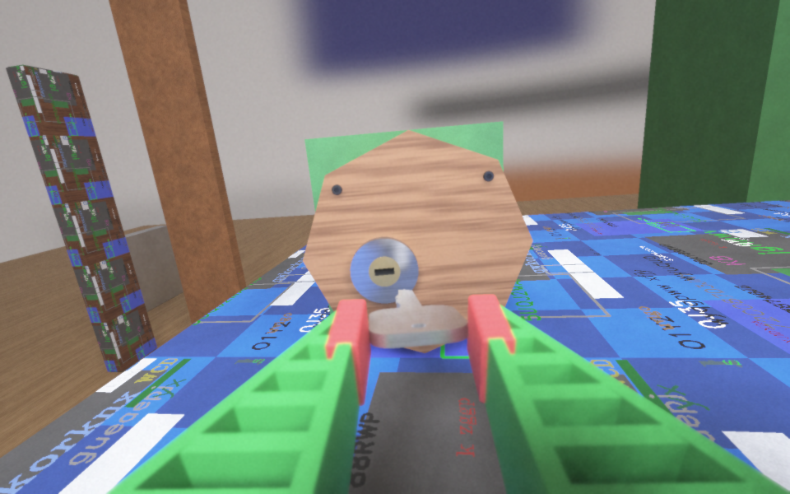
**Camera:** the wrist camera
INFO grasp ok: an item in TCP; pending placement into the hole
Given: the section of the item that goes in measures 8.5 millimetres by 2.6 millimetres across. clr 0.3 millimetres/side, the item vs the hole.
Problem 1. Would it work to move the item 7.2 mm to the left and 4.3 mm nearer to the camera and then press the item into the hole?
Not yet. Swing the item's rear end 3° to the left and 11° further from the camera, pivoting on its tip. Then make that move, and push it straight in.
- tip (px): (401, 292)
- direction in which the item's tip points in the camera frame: [-0.07, -0.07, 1.00]
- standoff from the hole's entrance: 15.0 mm
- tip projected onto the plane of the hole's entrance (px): (400, 280)
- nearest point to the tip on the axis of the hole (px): (383, 283)
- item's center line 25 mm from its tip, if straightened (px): (403, 319)
